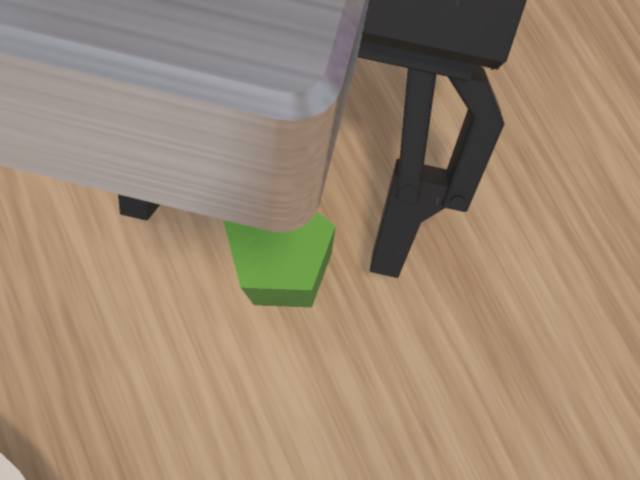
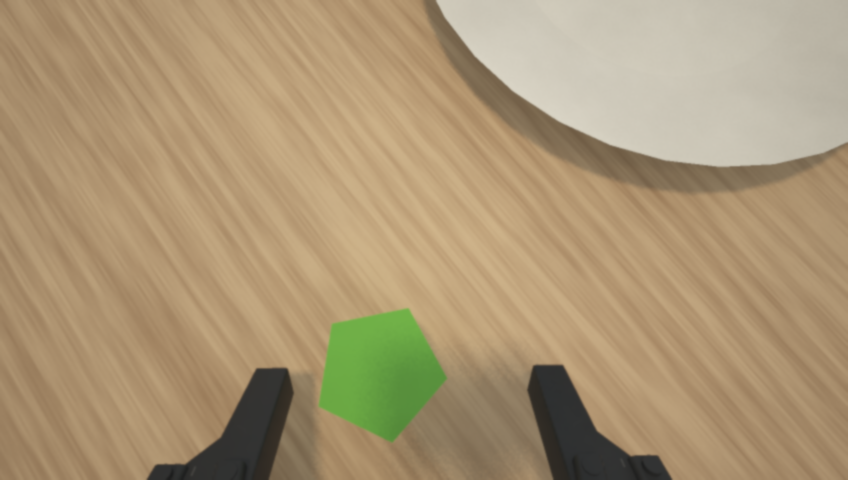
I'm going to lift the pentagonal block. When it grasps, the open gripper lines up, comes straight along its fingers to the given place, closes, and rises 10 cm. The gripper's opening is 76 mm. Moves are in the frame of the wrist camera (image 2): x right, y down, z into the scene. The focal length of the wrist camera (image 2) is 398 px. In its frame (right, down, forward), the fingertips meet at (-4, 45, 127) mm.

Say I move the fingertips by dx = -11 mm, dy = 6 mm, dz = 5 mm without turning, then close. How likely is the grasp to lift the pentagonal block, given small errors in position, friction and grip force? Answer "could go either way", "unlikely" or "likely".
likely
